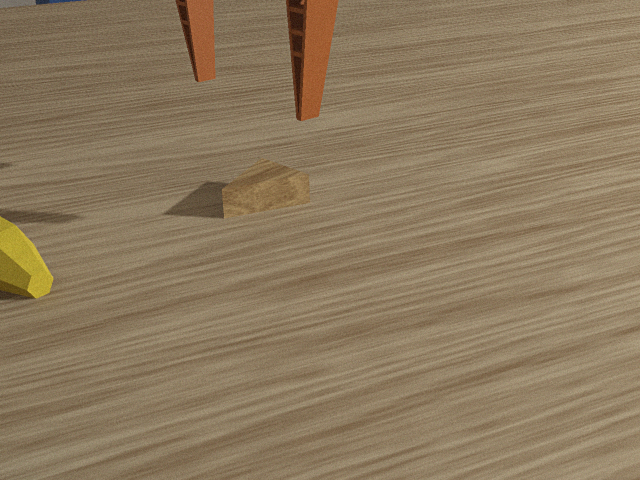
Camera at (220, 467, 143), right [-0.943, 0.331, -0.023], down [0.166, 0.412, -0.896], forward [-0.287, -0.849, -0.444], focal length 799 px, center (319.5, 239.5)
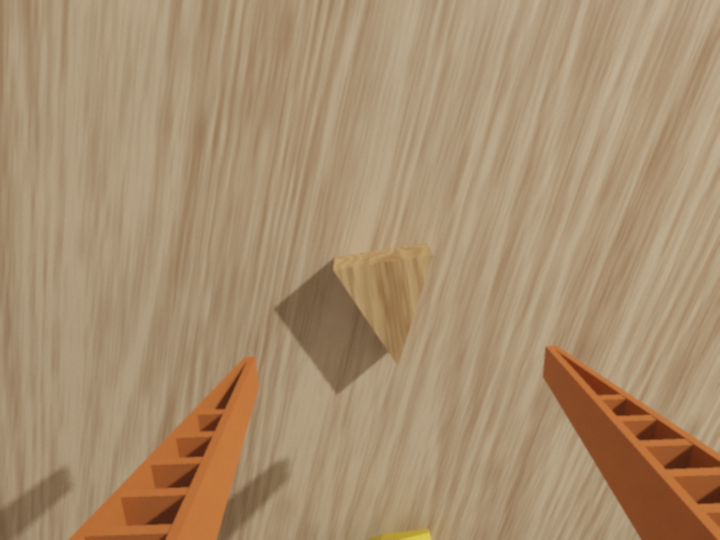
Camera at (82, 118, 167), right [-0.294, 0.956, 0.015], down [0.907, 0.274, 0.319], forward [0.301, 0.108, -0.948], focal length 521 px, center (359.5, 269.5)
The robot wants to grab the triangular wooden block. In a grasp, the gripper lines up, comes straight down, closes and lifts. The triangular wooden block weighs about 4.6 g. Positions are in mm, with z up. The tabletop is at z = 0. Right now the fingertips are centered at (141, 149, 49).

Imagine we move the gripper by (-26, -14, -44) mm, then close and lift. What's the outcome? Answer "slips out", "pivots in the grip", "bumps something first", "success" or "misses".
misses

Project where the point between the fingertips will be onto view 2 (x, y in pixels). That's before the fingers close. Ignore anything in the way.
(372, 217)
